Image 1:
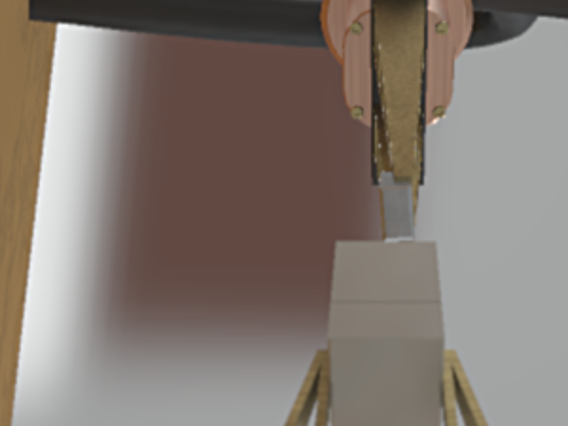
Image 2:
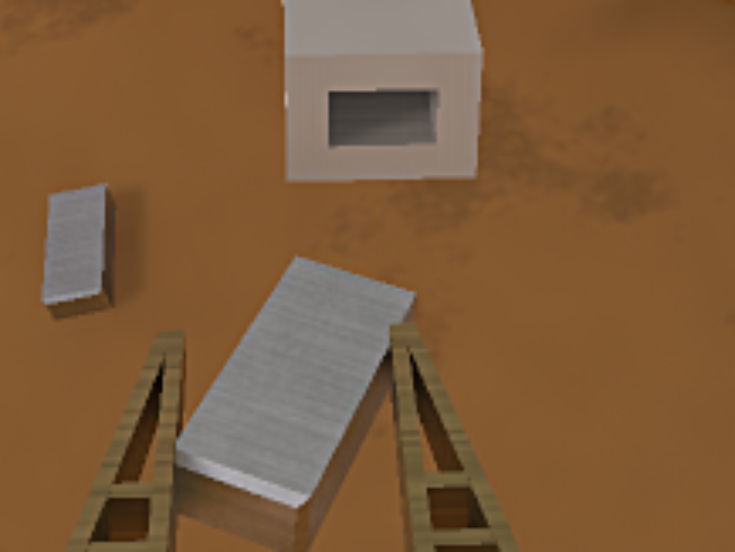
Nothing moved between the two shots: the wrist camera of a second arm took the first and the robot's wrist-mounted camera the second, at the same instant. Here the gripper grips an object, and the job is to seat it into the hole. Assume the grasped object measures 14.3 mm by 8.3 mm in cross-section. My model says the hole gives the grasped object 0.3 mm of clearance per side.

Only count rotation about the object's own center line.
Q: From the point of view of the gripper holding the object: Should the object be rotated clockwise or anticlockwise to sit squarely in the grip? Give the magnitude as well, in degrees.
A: Anticlockwise, 4°
